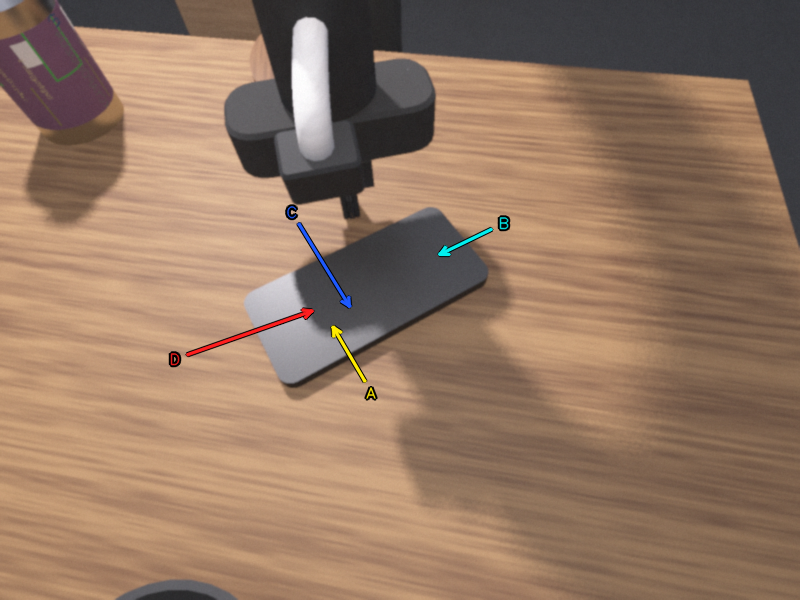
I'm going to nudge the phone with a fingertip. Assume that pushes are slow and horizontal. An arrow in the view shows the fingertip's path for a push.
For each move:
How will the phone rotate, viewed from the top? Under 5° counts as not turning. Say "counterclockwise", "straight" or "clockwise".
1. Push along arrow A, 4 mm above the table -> clockwise
